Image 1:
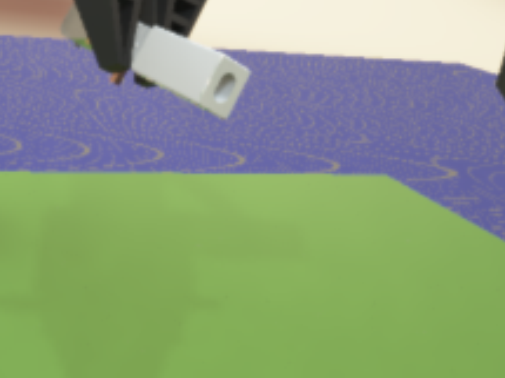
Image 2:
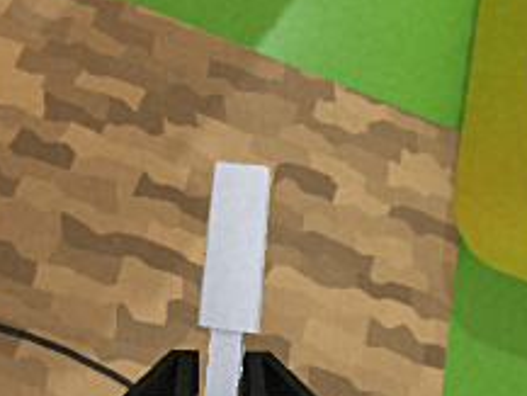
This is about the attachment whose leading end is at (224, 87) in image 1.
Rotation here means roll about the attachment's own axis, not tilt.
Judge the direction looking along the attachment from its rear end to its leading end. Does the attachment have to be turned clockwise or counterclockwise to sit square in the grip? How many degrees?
clockwise, 5 degrees
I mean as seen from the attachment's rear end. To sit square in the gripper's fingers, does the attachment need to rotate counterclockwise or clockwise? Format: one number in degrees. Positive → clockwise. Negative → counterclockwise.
5
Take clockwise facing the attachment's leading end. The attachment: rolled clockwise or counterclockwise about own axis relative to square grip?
clockwise
